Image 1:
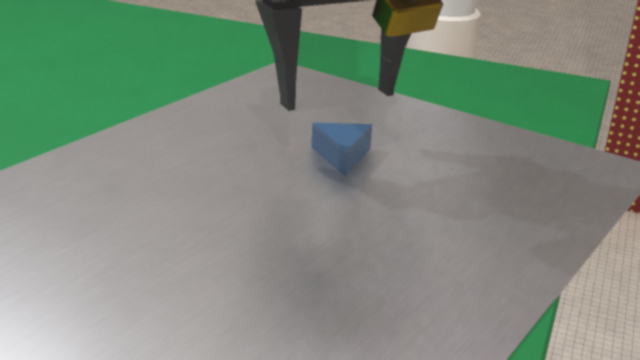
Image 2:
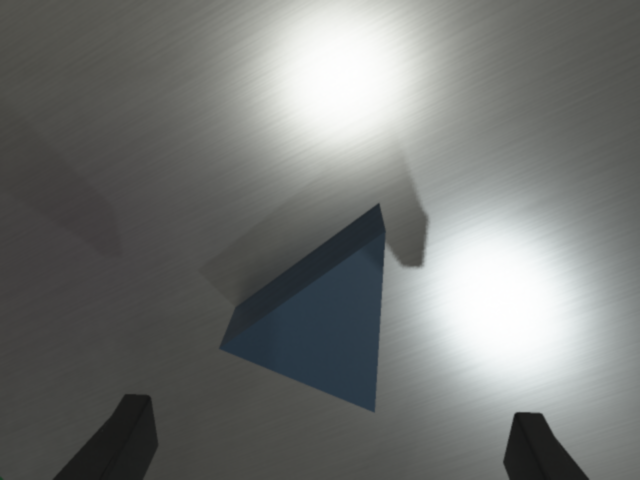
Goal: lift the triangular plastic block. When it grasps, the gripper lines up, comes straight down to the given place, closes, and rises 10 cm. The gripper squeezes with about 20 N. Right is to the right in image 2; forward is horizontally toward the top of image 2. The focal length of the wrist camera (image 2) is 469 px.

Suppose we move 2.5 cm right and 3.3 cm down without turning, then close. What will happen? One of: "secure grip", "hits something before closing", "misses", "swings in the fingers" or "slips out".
hits something before closing
